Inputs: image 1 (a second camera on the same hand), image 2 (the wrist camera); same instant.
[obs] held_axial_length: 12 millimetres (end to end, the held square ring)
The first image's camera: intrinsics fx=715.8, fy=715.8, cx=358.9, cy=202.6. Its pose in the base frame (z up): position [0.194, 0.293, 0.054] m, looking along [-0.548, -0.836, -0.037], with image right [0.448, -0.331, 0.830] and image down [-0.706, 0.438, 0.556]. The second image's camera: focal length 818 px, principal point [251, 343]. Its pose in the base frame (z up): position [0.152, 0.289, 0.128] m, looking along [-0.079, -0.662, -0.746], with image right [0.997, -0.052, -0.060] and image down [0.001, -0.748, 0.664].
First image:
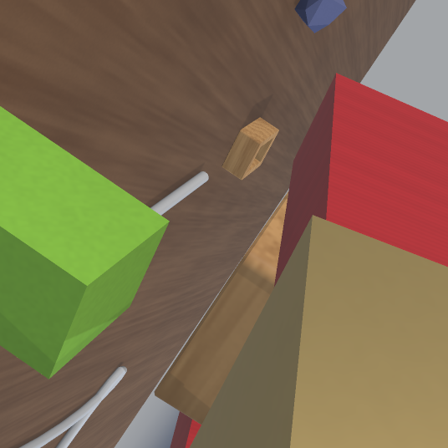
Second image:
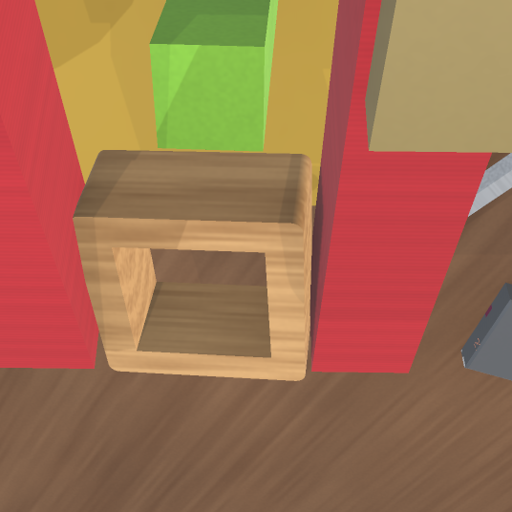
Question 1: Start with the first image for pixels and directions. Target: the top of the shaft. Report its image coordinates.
[111, 297]
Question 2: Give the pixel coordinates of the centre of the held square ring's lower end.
[240, 263]
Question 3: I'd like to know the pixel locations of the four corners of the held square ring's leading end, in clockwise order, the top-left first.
[323, 140], [237, 269], [149, 398], [244, 255]
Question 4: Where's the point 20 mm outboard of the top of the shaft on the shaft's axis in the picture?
[282, 414]
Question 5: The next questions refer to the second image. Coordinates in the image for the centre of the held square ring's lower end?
[212, 235]
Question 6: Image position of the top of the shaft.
[208, 99]
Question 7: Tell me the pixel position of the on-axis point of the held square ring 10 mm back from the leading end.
[199, 291]
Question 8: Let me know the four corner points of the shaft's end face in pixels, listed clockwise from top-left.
[149, 43], [264, 46], [263, 151], [157, 148]
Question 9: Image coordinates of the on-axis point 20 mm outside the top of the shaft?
[188, 188]
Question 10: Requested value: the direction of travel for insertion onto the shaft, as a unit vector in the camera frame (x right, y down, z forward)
[0.06, -0.66, 0.75]
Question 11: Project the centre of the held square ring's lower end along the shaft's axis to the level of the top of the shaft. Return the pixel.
[217, 204]
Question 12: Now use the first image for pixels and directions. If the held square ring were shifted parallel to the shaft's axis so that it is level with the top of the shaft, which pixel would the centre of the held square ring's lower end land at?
[189, 229]
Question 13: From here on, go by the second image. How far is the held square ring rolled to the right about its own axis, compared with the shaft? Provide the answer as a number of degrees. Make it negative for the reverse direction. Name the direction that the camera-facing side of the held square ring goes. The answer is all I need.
-3
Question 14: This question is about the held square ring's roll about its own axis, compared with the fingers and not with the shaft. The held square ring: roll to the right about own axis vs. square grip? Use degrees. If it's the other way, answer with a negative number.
-4
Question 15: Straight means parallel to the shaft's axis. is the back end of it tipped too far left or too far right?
left
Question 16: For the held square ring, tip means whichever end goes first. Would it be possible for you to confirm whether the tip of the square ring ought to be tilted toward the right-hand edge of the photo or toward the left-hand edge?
It ought to be tilted toward the left-hand edge.
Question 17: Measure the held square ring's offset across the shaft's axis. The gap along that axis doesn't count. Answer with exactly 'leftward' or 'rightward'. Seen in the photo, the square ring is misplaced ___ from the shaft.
rightward
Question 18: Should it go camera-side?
Yes.
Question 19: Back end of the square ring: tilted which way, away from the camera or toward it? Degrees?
Away from the camera, 7°
